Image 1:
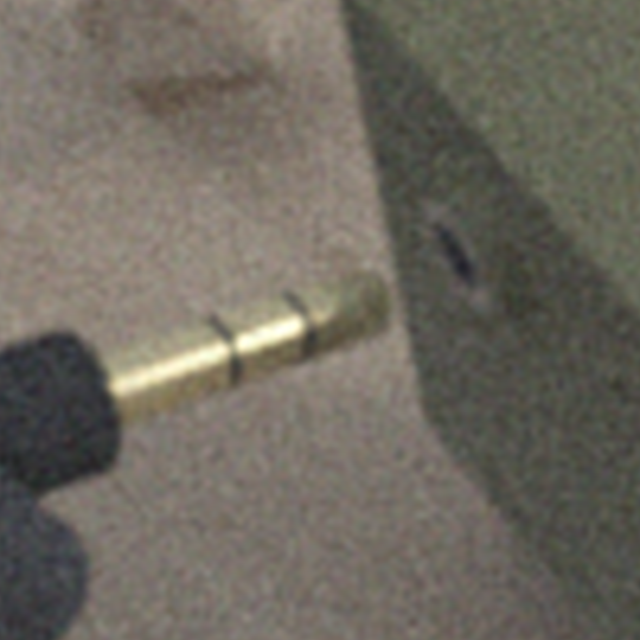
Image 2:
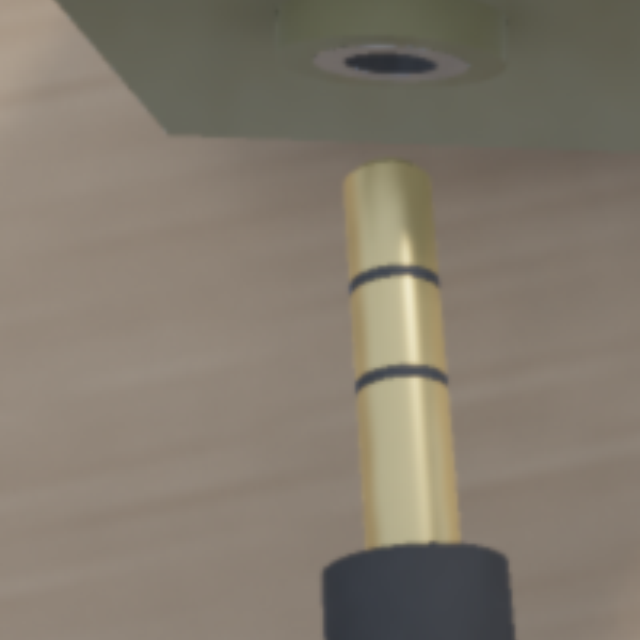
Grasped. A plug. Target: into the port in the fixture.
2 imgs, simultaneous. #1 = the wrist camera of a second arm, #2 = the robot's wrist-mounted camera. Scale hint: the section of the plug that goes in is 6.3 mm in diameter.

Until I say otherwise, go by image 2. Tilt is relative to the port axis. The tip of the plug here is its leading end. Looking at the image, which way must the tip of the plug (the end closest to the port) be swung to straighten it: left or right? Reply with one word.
right

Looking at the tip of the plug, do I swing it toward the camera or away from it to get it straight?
Toward
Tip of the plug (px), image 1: (377, 298)
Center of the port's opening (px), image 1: (456, 256)
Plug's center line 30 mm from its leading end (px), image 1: (79, 401)
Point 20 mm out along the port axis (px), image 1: (256, 361)
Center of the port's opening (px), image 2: (390, 63)
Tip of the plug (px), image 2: (386, 172)
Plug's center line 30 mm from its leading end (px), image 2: (414, 570)
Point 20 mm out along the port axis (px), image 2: (379, 337)
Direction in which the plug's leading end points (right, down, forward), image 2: [-0.08, -0.91, 0.40]
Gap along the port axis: 8.0 mm
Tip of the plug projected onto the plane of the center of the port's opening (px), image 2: (390, 63)
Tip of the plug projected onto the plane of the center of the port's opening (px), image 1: (456, 257)

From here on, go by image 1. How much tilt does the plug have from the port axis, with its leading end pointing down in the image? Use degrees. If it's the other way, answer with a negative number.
7
